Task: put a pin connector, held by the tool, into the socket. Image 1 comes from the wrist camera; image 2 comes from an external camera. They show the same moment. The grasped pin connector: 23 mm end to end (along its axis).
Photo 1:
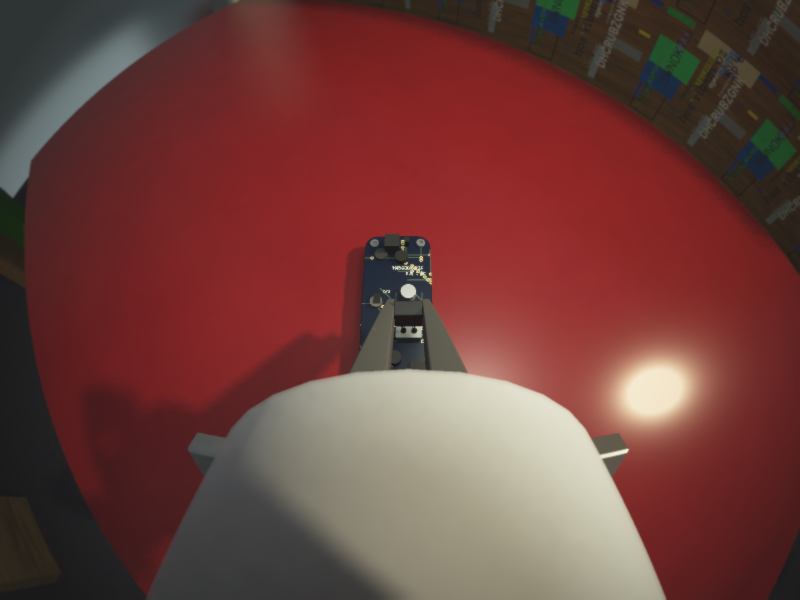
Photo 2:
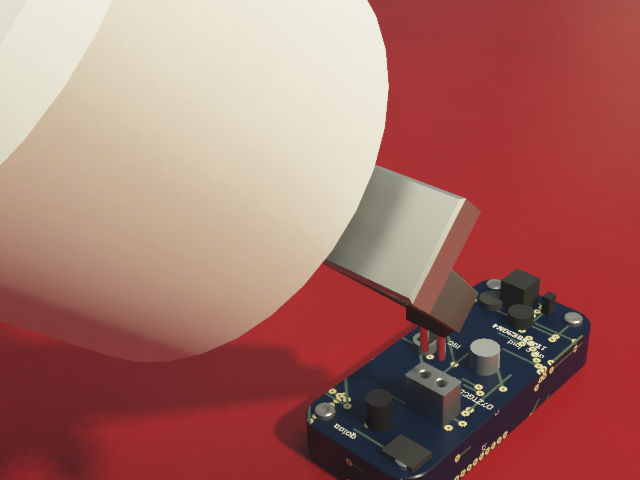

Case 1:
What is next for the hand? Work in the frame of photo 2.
It's lined up and straight, so guide it straight in.
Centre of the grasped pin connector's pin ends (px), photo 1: [408, 326]
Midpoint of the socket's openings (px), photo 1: [408, 330]
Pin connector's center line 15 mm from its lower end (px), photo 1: [408, 315]
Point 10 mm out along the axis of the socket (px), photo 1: [408, 323]
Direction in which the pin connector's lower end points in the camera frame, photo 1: [0.03, 0.38, 0.93]
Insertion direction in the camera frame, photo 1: [0.02, 0.38, 0.93]
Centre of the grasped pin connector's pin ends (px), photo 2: [432, 353]
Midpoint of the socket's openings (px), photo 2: [433, 378]
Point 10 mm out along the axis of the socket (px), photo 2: [433, 345]
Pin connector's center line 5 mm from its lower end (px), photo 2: [432, 336]
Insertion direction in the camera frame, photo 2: [0.05, 0.86, 0.52]
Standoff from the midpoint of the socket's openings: 7.7 mm
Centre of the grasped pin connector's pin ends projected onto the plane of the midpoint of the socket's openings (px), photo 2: [432, 379]
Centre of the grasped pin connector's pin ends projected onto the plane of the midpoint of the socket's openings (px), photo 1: [408, 331]
